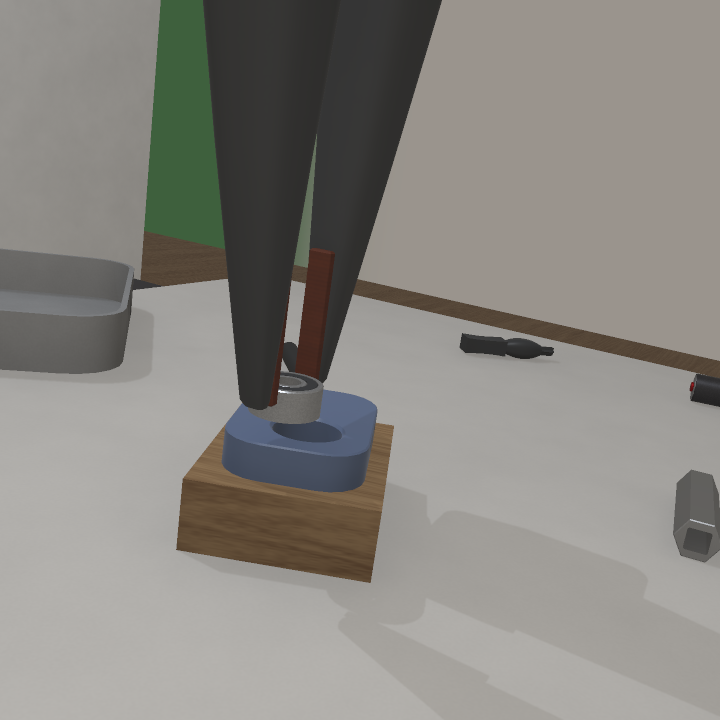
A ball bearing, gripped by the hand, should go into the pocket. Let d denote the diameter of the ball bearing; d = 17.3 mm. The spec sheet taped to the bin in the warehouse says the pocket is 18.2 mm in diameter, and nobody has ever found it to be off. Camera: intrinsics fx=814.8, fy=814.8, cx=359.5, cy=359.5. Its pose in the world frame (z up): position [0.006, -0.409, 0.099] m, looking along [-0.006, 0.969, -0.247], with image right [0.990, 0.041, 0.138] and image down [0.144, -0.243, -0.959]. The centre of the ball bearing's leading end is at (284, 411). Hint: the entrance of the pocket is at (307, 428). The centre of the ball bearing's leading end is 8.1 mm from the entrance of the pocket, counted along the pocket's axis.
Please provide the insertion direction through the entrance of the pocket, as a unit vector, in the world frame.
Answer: [0.00, 0.00, -1.00]
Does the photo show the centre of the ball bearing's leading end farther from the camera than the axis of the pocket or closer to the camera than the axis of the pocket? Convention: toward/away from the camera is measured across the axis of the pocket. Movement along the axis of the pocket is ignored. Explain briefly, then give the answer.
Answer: Lower end at (284, 411), pocket at (307, 428)
Gap along the axis ≈ 8.1 mm
Pushed straight in, it lands at (280, 442)
Its miss has a component of 17.7 px closer to the camera
Scale that way ≈ 1.38 px/mm
Offset = 17.7 / 1.38 = 12.8 mm
Answer: Closer
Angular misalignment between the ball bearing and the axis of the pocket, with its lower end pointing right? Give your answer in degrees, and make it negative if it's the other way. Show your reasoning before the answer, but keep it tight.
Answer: Lower end at (284, 411)
10 mm back along its center line: (288, 371)
If it were straight, that would be at (288, 371)
The difference has a component of 0.0 px left
At about 4.23 px/mm, that's 0.0 / 4.23 = 0.0 mm
Its back end leans asin(0.0 / 10) = 0° that way
Answer: 0
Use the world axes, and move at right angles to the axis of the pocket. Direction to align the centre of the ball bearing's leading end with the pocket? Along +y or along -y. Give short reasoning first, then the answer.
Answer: Move right ≈ 6.3 mm, along [1.00, 0.08, 0.00]
Move farther from the camera ≈ 12.8 mm, along [-0.08, 1.00, 0.00]
y: 6.3 × 0.08 + 12.8 × 1.0 = 13.3 mm
Answer: +y
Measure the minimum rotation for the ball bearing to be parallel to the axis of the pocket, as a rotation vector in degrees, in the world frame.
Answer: [0, 0, 0]
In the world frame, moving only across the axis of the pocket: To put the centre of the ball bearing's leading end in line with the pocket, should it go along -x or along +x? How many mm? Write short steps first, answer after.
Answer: Move right ≈ 6.3 mm, along [1.00, 0.08, 0.00]
Move farther from the camera ≈ 12.8 mm, along [-0.08, 1.00, 0.00]
x: 6.3 × 1.0 + 12.8 × -0.08 = 5.3 mm
Answer: 5.3 mm +x
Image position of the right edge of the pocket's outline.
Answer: (342, 432)
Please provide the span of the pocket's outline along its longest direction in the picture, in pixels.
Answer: 70
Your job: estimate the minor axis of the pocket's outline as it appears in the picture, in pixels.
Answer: 24
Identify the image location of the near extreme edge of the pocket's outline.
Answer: (306, 440)
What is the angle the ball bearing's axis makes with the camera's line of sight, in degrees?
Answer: 71
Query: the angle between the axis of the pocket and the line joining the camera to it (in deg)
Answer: 70
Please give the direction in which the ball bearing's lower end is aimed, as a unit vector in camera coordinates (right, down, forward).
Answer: [-0.14, 0.96, 0.25]
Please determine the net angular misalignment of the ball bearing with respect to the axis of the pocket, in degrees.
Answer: 0
